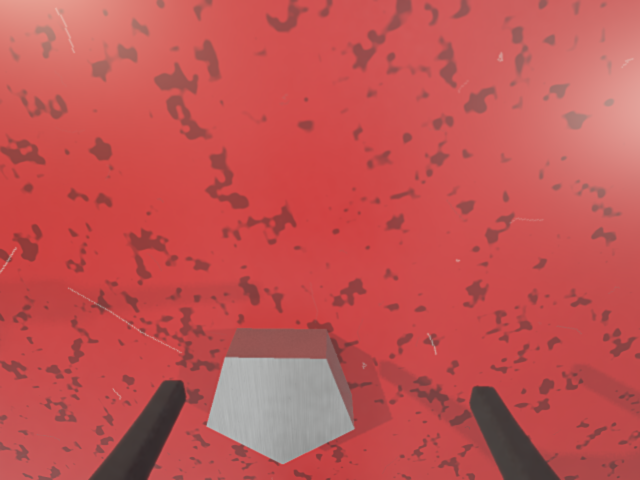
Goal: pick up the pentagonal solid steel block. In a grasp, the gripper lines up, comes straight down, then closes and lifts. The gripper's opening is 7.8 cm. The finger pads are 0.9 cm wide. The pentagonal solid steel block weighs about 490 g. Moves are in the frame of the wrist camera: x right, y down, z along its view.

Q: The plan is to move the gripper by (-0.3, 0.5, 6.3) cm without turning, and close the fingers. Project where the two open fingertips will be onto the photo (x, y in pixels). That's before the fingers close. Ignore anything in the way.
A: (232, 339) and (402, 342)

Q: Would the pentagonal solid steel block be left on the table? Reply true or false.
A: true

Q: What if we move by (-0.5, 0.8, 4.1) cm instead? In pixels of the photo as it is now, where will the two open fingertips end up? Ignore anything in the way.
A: (213, 364) and (412, 367)

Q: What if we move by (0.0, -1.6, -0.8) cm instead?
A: (171, 341) and (485, 346)

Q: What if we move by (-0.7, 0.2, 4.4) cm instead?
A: (210, 346) and (404, 349)

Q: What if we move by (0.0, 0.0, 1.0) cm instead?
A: (198, 375) and (455, 380)
